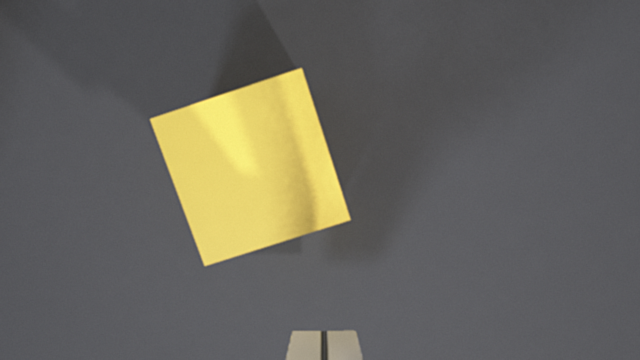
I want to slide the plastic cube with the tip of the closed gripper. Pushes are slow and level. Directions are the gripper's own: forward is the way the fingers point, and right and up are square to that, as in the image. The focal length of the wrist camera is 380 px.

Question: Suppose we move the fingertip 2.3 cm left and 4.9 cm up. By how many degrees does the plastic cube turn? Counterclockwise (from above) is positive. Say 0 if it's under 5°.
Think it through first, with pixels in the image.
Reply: The push goes from [324, 349] to [249, 199].
In the image, it goes mostly up.
The center of mass is at [263, 164].
The push's line passes left of the center of mass.
Pushing up, left of the center of mass, turns it clockwise.
Answer: -18

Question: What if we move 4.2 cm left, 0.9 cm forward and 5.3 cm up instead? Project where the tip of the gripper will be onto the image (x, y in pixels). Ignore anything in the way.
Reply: [196, 181]

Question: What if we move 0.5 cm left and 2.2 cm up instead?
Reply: [308, 284]

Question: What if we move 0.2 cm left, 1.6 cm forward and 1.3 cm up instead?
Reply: [316, 291]
